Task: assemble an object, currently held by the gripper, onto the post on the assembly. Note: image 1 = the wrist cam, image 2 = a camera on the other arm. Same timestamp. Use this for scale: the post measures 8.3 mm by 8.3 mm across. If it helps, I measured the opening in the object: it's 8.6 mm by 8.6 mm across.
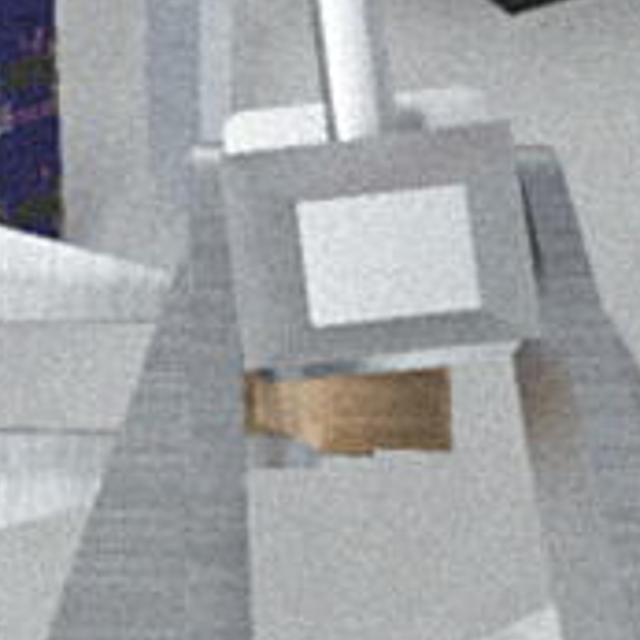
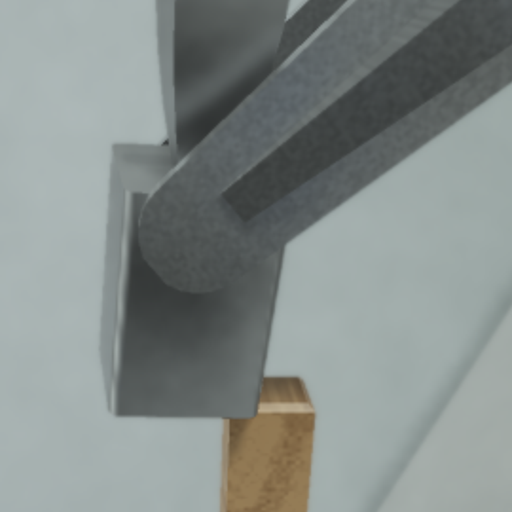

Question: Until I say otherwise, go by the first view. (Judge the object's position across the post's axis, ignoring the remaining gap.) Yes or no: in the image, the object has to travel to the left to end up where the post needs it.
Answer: No
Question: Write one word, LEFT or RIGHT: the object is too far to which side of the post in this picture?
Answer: LEFT
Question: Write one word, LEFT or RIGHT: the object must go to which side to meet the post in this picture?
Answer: RIGHT
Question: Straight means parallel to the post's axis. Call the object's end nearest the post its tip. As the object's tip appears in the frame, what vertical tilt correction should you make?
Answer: Tip tilted down
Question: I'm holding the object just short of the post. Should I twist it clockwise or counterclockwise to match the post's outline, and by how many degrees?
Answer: Clockwise, 7 degrees.
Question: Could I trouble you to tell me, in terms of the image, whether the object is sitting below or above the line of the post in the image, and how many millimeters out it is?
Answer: Above, 9.6 mm
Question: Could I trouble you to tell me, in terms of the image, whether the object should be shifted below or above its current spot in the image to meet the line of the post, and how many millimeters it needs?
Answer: Below, 9.6 mm
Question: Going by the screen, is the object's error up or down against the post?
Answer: The error is up on the screen.
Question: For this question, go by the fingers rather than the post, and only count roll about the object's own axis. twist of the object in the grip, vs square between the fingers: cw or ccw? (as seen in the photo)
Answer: ccw
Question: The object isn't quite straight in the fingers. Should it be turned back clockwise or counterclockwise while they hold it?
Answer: It should be turned back clockwise, 7 degrees.
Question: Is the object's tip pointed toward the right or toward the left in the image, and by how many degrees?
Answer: Toward the right, 6°
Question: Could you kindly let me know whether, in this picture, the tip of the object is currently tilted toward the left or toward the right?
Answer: The tip is tilted toward the right.
